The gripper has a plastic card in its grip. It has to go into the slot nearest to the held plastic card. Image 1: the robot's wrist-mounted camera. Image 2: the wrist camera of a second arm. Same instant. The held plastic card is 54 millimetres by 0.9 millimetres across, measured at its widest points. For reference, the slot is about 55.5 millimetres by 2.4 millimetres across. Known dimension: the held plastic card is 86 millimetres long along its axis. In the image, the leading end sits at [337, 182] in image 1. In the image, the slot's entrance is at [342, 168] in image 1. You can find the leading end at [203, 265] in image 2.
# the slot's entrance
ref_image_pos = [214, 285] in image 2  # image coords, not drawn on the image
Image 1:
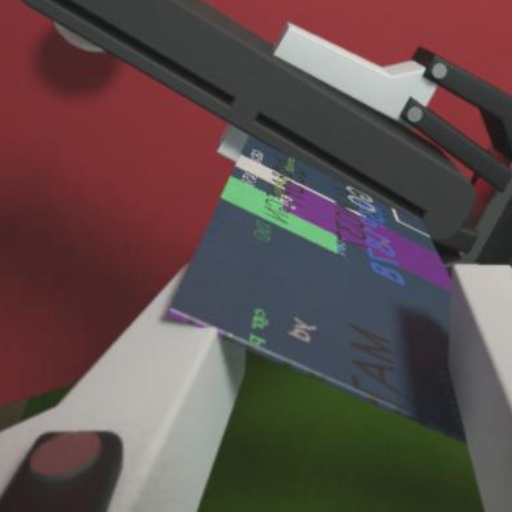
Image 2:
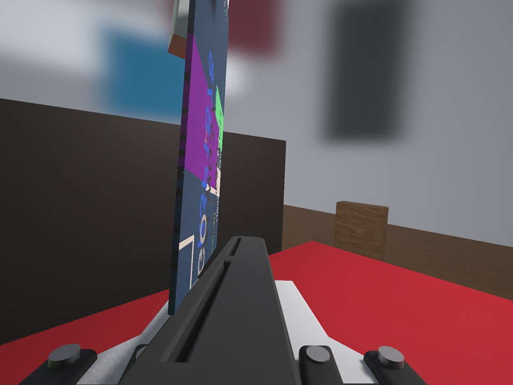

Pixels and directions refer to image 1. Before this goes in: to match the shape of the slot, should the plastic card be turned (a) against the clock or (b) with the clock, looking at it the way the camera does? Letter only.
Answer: b
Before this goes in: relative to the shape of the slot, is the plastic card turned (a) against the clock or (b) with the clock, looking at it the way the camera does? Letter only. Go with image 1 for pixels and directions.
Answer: a
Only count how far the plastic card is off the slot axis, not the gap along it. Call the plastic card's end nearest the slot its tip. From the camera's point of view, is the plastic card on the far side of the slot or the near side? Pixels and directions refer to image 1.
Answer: The far side
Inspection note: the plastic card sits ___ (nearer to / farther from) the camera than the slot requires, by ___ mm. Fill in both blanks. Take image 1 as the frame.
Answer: Farther from, 2.1 mm
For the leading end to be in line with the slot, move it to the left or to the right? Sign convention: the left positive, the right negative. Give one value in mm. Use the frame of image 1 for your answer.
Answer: -2.0
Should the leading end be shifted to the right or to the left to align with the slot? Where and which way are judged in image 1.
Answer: right
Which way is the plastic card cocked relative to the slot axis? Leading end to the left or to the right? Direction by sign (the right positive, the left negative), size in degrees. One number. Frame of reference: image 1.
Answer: 1
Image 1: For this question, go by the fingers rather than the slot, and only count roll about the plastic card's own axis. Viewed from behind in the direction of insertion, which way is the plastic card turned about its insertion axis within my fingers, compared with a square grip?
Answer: Clockwise
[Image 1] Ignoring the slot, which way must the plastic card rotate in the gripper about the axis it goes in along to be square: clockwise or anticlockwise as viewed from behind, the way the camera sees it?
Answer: anticlockwise
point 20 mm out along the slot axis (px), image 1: [347, 191]
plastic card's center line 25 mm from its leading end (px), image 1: [342, 216]
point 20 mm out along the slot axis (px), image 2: [219, 204]
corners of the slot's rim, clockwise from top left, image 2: [224, 259], [230, 260], [185, 359], [165, 358]
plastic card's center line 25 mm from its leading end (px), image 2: [209, 165]
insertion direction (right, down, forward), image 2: [-0.05, 1.00, -0.07]
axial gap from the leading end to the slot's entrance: 4.7 mm
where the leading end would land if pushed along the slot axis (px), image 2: [201, 285]
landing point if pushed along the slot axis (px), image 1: [336, 177]
